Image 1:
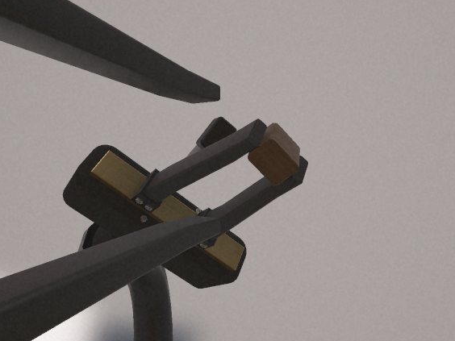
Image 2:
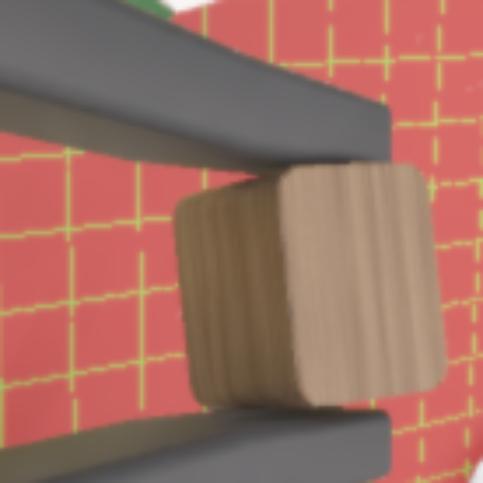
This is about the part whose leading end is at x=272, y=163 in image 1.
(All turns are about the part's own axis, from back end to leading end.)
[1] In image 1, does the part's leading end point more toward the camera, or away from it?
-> Toward
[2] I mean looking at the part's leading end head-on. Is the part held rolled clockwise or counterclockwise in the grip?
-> Clockwise
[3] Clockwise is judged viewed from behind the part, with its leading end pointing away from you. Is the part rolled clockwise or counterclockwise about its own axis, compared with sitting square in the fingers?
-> Counterclockwise
